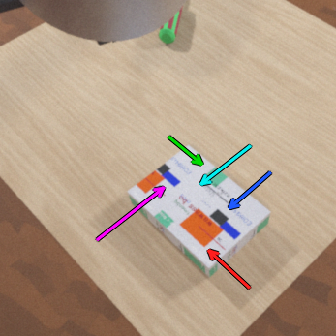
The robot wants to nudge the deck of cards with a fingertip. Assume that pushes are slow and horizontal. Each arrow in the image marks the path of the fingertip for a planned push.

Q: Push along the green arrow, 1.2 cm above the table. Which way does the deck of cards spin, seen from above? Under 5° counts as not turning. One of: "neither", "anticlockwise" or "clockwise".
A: clockwise
